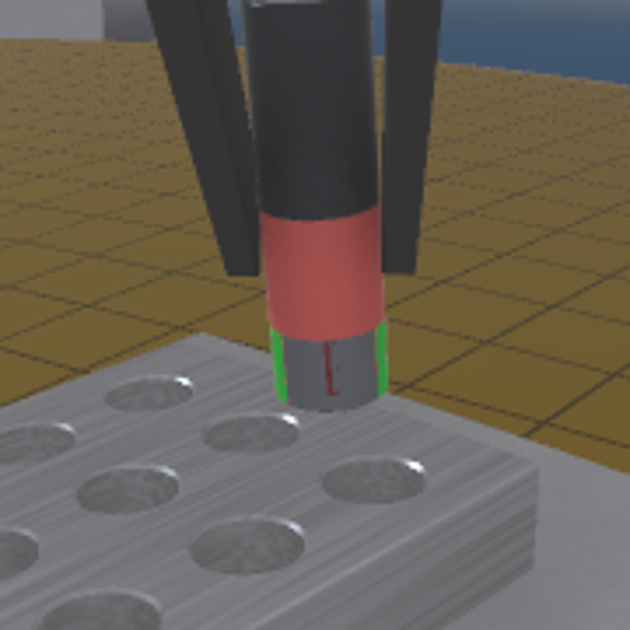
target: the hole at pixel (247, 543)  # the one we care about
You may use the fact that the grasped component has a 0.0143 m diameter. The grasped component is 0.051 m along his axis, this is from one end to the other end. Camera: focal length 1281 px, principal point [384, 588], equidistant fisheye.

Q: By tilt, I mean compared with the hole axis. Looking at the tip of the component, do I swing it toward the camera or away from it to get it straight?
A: Toward
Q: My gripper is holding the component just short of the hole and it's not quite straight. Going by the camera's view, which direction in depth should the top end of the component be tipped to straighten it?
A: Away from the camera
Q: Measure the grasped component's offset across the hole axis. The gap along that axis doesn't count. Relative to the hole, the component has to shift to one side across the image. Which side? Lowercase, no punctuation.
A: left
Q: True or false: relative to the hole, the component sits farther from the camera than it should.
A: False
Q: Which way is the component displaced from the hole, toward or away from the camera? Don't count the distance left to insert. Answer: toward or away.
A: toward
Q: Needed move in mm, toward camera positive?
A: -1.9 mm
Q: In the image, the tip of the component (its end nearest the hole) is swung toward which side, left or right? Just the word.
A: right
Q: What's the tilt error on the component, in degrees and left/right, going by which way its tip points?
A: 2.9° right
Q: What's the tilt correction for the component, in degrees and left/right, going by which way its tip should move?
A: 2.9° left
